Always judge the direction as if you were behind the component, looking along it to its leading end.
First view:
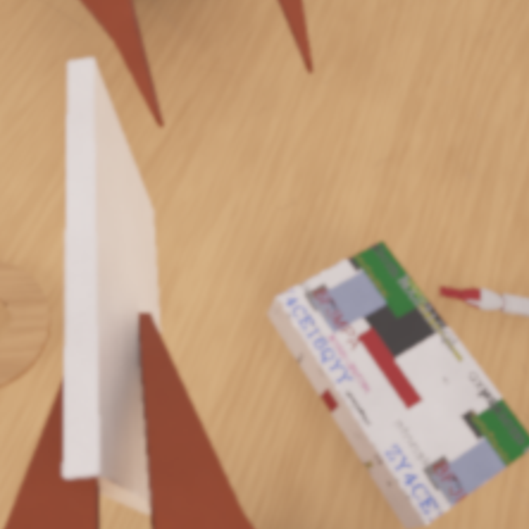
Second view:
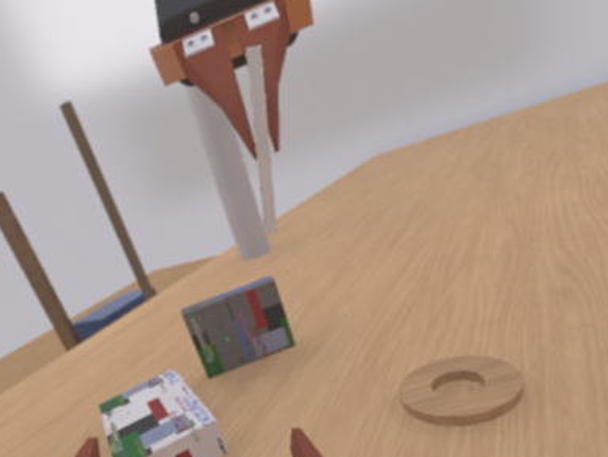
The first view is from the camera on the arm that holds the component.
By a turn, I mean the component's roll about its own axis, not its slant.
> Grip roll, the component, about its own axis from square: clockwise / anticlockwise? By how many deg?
anticlockwise, 12°

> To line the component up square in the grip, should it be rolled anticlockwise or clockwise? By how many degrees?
clockwise, 12°
